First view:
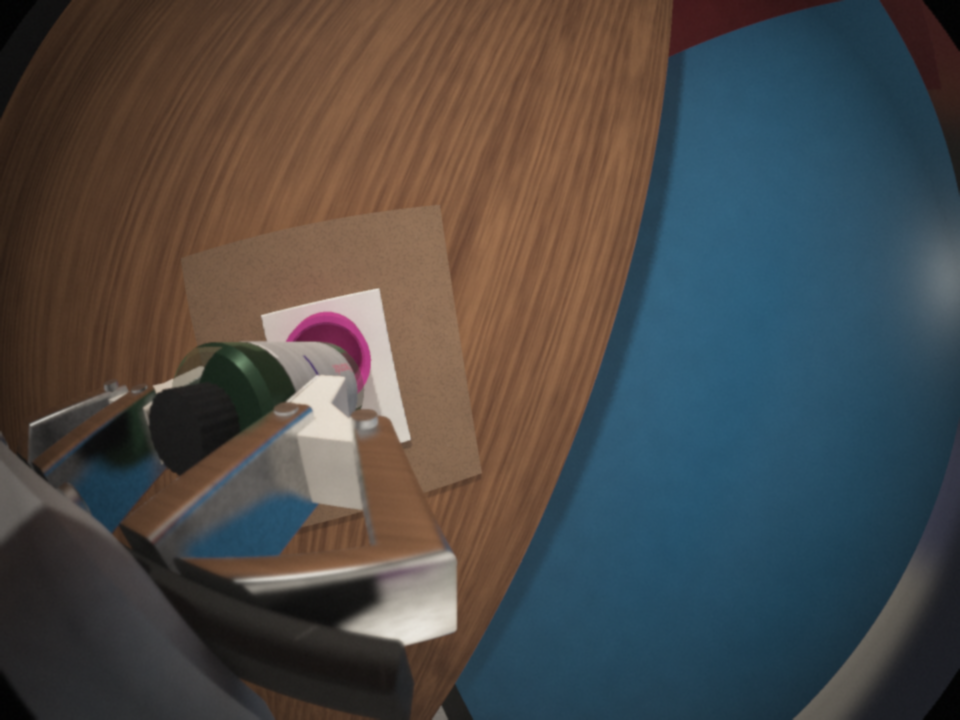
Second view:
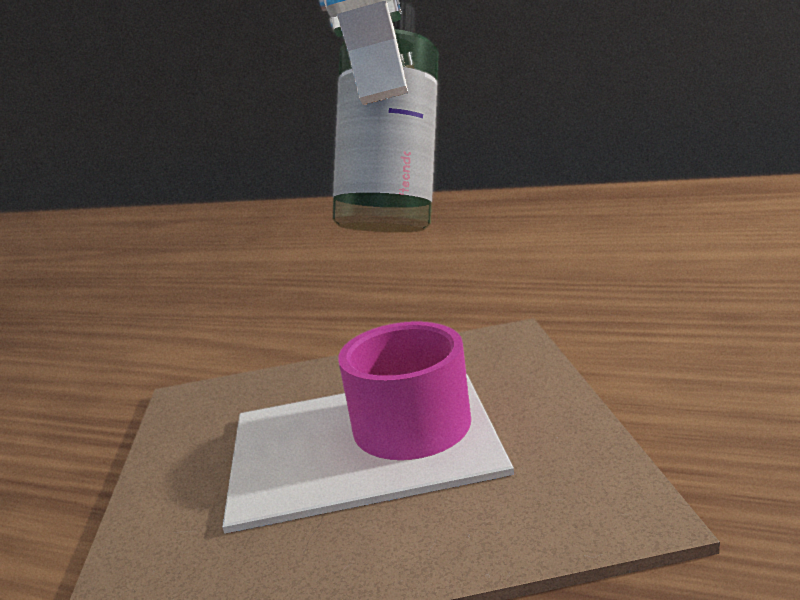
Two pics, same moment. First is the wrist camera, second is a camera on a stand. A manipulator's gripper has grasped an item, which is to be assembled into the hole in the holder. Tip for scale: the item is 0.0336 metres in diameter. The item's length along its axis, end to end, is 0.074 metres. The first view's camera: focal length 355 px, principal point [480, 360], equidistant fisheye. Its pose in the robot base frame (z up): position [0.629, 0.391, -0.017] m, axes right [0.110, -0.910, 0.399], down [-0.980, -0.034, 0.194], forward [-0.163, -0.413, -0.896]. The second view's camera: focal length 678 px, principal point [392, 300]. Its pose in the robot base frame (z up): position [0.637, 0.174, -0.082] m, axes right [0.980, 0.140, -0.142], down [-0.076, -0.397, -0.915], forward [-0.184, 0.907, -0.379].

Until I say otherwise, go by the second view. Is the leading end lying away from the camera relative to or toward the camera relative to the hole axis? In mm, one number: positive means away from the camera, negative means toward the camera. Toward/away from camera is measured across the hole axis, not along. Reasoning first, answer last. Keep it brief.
Leading end at [381, 227], hole at [400, 348]
Gap along the axis ≈ 46.3 mm
Pushed straight in, it lands at [399, 348]
Its miss has a component of 0.4 px away from the camera
Scale that way ≈ 1.21 px/mm
Offset = 0.4 / 1.21 = 0.3 mm
So: 0.3
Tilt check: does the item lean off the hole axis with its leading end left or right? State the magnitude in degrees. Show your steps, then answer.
Leading end at [381, 227]
30 mm back along its center line: [385, 140]
If it were straight, that would be at [367, 139]
The difference has a component of 17.8 px right
At about 3.0 px/mm, that's 17.8 / 3.0 = 5.9 mm
Its tail end leans asin(5.9 / 30) = 11° that way, so its leading end points left
So: left, 11°
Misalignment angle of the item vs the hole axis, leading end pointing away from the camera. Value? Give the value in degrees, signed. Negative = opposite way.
-22
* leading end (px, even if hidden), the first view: [323, 387]
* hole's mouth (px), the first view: [326, 362]
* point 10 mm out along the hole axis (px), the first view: [325, 366]
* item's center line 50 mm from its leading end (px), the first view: [242, 412]
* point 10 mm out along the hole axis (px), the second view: [396, 324]
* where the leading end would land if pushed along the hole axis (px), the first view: [325, 362]
